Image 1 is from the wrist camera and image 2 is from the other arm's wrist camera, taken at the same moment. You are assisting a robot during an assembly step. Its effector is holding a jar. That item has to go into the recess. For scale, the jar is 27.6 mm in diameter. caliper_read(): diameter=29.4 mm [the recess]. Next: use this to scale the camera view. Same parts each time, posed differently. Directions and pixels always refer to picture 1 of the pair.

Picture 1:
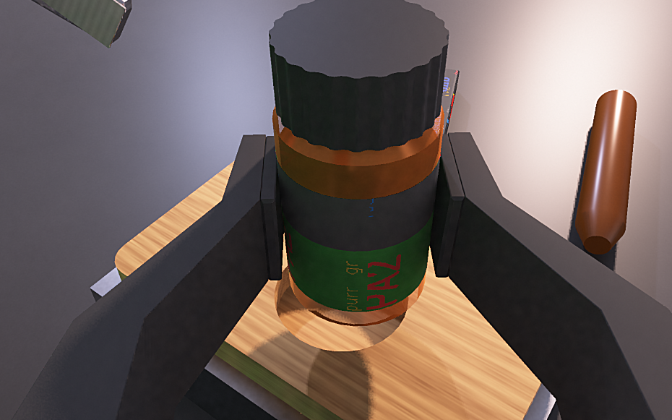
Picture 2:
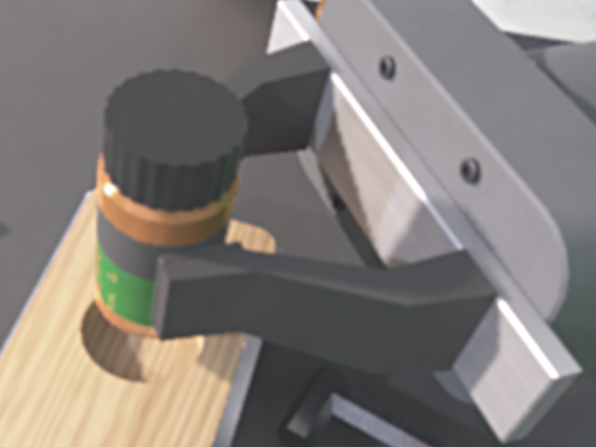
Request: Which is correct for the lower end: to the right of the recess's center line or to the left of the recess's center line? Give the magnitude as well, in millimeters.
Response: Right, 3.2 mm
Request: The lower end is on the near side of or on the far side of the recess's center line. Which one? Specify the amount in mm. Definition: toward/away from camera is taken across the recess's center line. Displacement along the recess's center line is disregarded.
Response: Near side, 2.9 mm
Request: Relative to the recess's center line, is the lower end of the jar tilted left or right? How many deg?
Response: Right, 2 degrees

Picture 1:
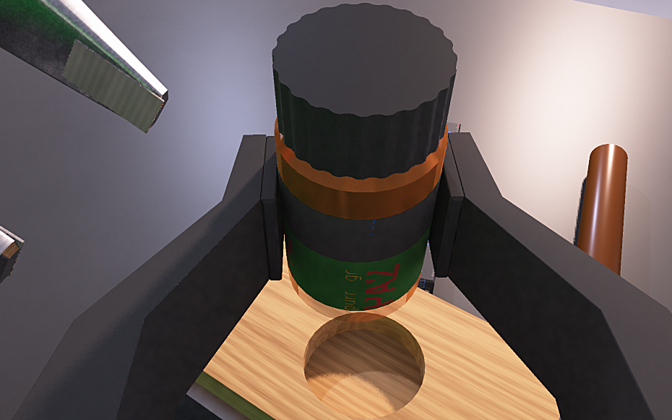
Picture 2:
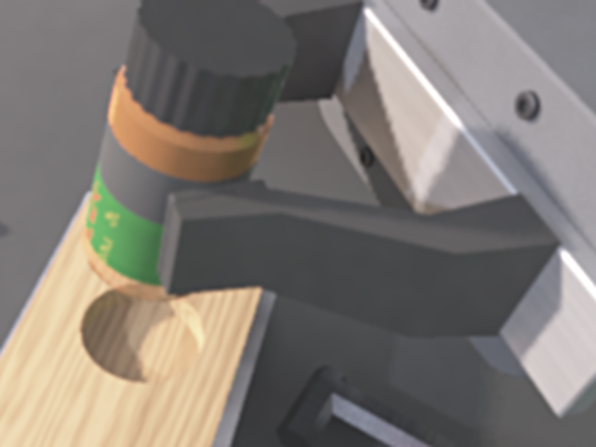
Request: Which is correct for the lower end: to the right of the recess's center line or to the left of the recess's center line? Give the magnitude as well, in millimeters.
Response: Left, 3.4 mm
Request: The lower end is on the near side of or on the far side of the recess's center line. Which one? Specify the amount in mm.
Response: Far side, 2.1 mm
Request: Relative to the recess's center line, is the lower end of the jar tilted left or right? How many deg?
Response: 0 degrees

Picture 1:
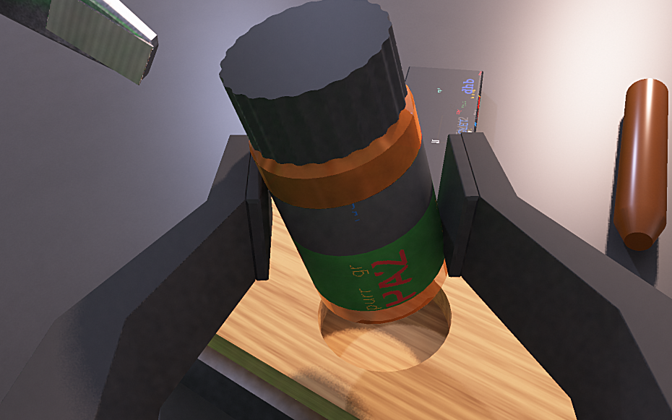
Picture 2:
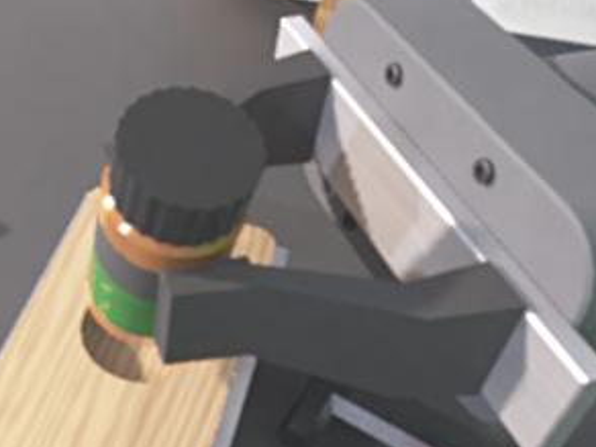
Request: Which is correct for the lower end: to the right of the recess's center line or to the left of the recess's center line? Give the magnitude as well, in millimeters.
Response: Right, 0.1 mm
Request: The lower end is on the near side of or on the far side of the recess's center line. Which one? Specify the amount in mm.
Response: Far side, 0.1 mm
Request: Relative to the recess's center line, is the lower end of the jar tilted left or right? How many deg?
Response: Right, 11 degrees

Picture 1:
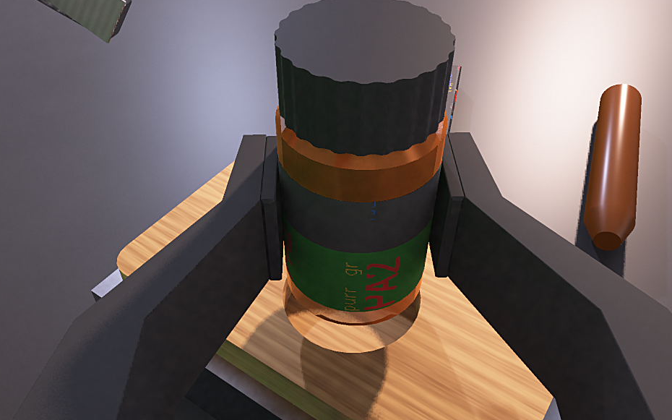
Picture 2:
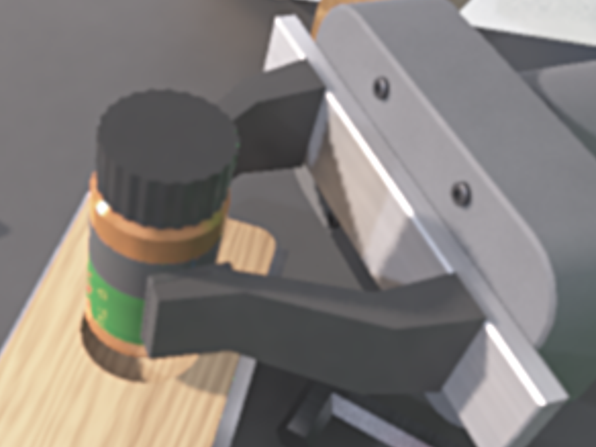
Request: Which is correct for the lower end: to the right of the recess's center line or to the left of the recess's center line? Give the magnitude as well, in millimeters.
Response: Right, 0.4 mm
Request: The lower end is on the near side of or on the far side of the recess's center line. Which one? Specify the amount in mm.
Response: Near side, 0.4 mm
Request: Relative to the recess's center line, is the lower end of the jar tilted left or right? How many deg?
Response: 0 degrees

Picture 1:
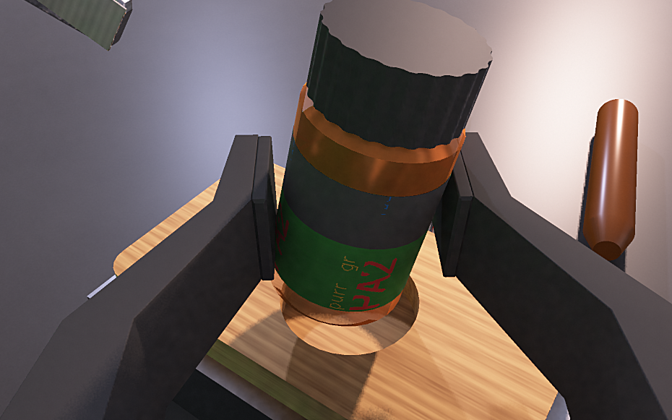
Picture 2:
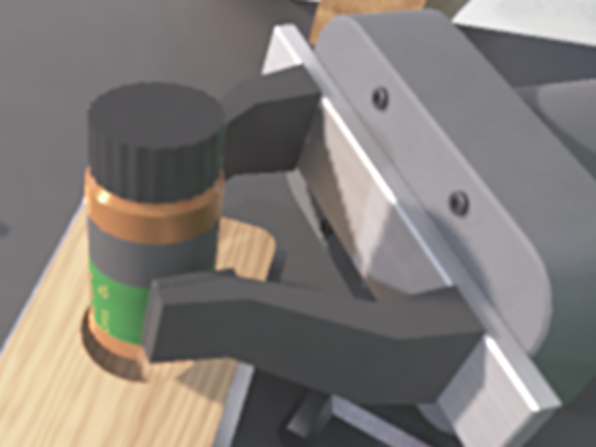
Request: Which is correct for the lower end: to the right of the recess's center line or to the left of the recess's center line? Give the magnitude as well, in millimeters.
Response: Left, 3.3 mm
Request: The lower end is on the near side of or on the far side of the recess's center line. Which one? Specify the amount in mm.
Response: Near side, 0.8 mm
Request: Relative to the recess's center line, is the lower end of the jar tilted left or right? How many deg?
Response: Left, 11 degrees

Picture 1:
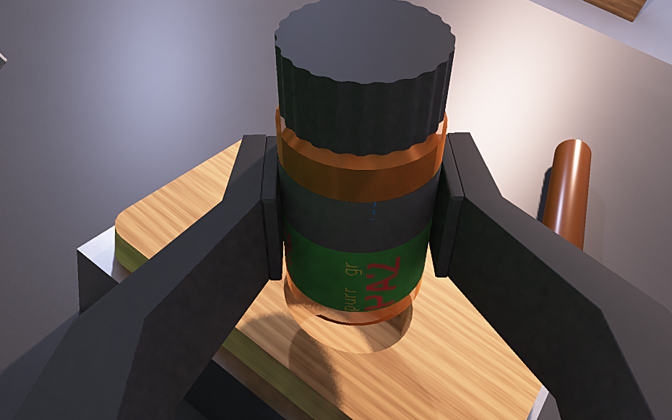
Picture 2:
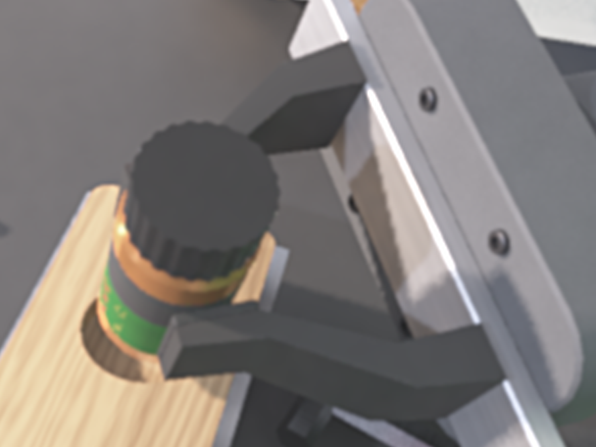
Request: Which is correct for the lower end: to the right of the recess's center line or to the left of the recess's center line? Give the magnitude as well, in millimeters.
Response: Left, 0.7 mm
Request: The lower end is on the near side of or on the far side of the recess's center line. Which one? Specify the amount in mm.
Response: Near side, 3.0 mm
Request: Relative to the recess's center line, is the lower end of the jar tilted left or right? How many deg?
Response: Right, 14 degrees
